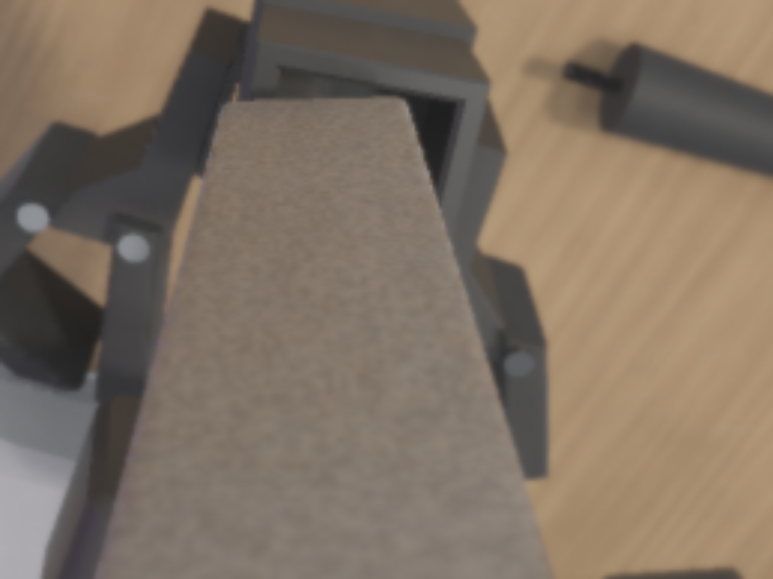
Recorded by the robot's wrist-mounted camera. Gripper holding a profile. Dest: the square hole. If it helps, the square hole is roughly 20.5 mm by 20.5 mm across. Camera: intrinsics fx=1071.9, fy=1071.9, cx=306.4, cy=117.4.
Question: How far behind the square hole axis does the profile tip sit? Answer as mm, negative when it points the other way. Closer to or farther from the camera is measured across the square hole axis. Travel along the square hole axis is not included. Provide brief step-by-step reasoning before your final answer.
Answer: Tip at (316, 187), square hole at (351, 172)
Gap along the axis ≈ 7.1 mm
Pushed straight in, it lands at (315, 165)
Its miss has a component of 9.5 px toward the viewer
Scale that way ≈ 8.16 px/mm
Offset = 9.5 / 8.16 = 1.2 mm
Answer: -1.2
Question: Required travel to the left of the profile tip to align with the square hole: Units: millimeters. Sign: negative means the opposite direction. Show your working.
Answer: Tip at (316, 187), square hole at (351, 172)
Gap along the axis ≈ 7.1 mm
Pushed straight in, it lands at (315, 165)
Its miss has a component of 35.5 px to the left
Scale that way ≈ 8.68 px/mm
Offset = 35.5 / 8.68 = 4.1 mm
Answer: -4.1
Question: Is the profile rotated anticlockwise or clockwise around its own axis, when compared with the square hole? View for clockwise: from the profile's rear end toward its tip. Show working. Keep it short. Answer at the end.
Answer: Across its tip, its midline runs from (224, 189) to (408, 185)
Matched to the square hole, that would run from (225, 171) to (406, 203)
So it's rolled about 12° anticlockwise
Answer: Anticlockwise
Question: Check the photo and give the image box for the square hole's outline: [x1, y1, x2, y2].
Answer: [249, 72, 458, 266]
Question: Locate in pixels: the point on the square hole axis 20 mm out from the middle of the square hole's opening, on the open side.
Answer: (359, 243)
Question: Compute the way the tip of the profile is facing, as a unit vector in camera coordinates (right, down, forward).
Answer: [0.00, -0.30, 0.96]
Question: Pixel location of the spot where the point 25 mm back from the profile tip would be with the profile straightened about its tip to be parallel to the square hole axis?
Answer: (317, 292)
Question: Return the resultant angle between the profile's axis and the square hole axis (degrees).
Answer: 0
